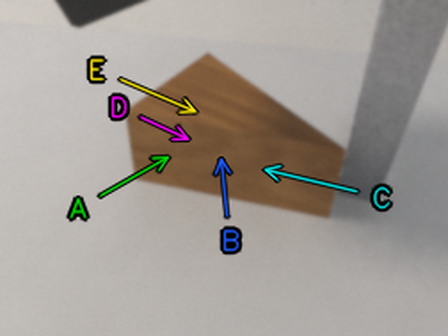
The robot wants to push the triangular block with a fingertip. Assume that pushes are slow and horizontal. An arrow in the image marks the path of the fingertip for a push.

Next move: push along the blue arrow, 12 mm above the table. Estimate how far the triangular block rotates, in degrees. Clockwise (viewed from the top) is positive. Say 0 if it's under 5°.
0
